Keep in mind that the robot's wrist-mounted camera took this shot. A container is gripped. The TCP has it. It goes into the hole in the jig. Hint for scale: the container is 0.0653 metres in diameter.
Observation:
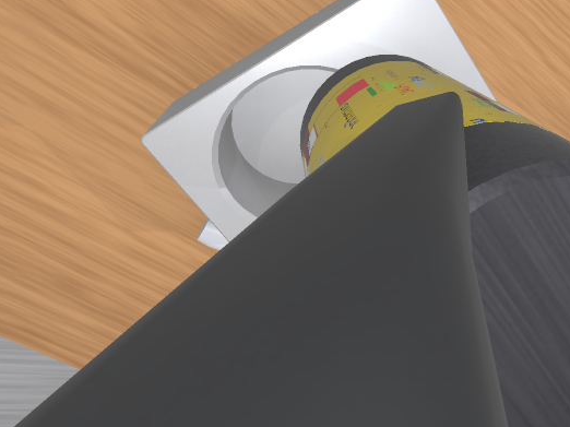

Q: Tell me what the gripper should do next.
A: Swing the container's back end 3° left, pivoting on its leading end. Shift the container 30.3 mm left. Then guide it straight in.
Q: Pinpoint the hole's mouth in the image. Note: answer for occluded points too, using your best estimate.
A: [308, 151]
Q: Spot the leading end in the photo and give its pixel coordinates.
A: [384, 133]
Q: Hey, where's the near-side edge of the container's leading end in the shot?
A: [364, 61]
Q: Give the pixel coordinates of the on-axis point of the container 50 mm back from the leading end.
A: [416, 176]
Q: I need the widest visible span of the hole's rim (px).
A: 175 px
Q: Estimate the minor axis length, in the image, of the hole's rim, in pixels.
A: 156 px
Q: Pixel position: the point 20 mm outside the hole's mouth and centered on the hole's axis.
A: [309, 169]
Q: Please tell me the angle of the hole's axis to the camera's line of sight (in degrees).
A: 20°
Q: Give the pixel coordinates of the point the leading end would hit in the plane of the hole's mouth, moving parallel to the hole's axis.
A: [381, 127]
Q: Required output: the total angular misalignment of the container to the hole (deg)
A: 3°
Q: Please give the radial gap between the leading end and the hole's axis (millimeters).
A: 30.3 mm
